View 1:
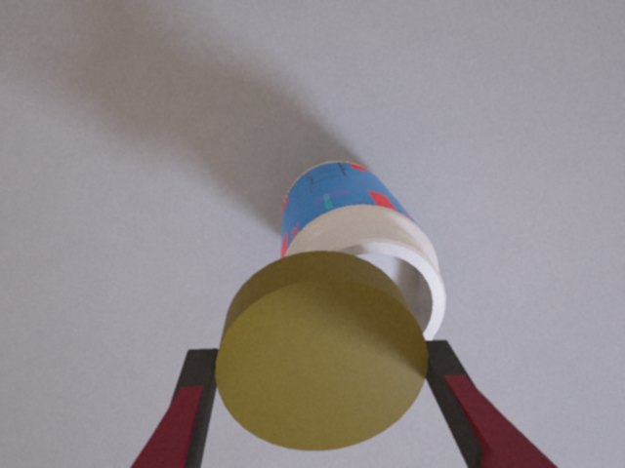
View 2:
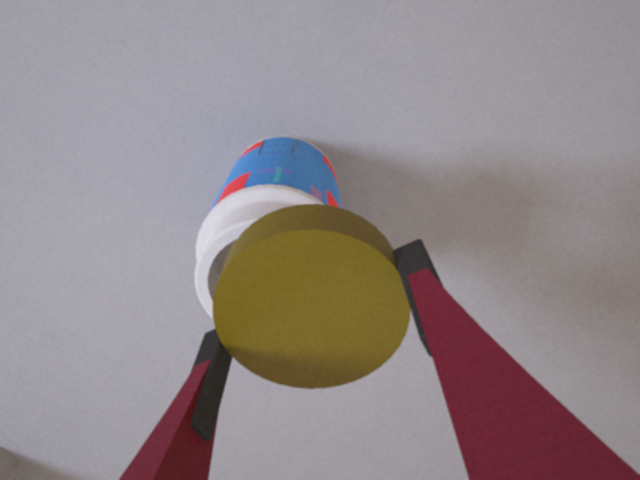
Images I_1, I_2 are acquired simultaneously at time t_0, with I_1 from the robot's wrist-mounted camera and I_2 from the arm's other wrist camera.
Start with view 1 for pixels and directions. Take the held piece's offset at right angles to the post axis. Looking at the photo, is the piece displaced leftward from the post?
Yes
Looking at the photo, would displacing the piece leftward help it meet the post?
No
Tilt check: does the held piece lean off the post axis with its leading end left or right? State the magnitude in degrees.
left, 1°
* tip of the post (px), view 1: (369, 311)
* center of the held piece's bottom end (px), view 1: (317, 334)
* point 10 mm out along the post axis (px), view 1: (375, 328)
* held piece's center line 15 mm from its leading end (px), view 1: (322, 366)
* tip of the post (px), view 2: (268, 286)
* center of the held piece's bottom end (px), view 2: (312, 284)
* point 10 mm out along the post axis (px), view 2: (265, 302)
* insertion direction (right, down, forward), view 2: [-0.02, -0.46, 0.89]
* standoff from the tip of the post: 12.2 mm
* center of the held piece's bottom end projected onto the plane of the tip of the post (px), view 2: (312, 265)
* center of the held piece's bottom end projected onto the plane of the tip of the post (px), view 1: (315, 313)
